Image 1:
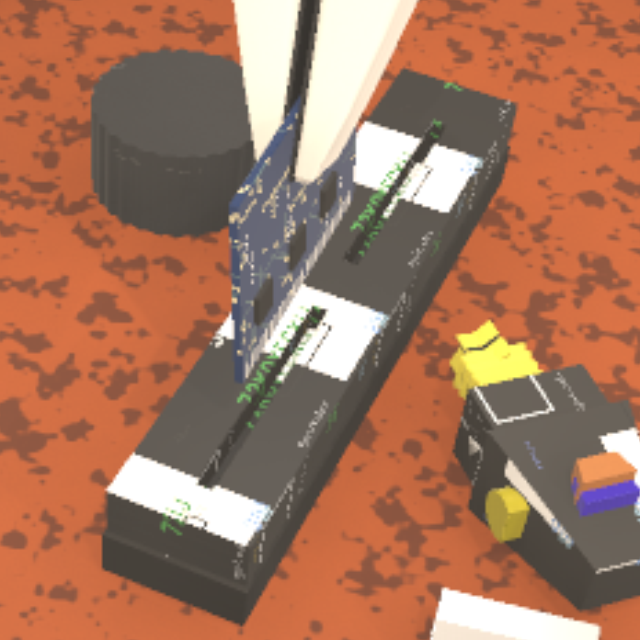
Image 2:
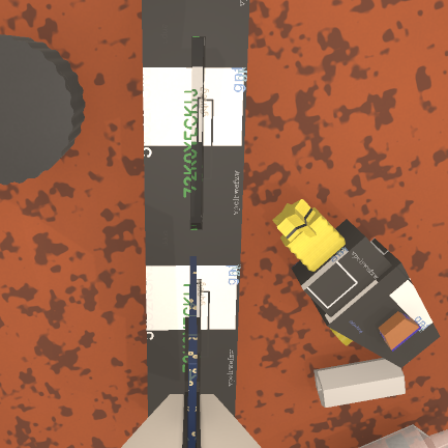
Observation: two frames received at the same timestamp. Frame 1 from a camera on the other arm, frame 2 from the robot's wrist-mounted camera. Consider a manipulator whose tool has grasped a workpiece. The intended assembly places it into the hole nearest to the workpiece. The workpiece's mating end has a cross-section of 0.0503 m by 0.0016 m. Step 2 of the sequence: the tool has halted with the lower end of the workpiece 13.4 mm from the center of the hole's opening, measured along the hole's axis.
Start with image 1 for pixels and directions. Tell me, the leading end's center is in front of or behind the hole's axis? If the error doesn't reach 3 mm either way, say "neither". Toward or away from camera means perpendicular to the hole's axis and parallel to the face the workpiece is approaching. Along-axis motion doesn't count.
Behind
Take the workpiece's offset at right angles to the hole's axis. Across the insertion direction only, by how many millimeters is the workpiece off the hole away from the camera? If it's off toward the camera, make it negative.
+14 mm
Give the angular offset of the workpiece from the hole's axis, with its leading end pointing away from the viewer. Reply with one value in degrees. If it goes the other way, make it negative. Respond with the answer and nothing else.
5
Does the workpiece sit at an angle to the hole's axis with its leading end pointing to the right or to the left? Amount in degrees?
Right, 5°
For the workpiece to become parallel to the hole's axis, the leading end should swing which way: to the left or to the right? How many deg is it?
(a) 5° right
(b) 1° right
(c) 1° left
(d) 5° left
d
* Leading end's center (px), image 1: (296, 286)
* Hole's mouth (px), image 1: (265, 392)
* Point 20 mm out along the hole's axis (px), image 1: (274, 310)
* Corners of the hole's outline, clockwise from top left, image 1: (312, 305), (327, 310), (212, 489), (196, 483)
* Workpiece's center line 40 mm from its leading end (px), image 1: (298, 111)
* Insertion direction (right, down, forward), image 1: [-0.06, 0.62, 0.78]
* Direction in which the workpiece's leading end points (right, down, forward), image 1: [0.03, 0.56, 0.83]
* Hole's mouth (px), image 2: (194, 359)
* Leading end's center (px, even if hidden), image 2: (192, 338)
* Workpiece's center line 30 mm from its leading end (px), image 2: (191, 422)
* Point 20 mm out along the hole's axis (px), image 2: (198, 400)
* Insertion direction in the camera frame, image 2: [-0.04, -0.27, 0.96]
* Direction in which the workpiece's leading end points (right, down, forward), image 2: [0.00, -0.37, 0.93]
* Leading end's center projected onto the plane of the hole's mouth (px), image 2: (190, 314)
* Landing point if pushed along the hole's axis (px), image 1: (289, 340)
